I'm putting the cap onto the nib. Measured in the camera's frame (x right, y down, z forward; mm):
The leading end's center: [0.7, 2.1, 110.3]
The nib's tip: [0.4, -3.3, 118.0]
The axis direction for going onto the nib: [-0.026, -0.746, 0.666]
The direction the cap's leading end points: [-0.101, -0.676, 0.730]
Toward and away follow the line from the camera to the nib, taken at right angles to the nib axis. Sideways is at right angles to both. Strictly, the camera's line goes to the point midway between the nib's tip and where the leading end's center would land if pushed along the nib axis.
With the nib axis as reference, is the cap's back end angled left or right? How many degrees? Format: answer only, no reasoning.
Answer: Right, 4°

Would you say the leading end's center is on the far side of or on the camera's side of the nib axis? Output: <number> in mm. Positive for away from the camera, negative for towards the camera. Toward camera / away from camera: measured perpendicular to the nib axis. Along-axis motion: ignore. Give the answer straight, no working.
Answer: -2.1

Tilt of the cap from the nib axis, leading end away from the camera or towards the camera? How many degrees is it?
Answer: Away, 5°
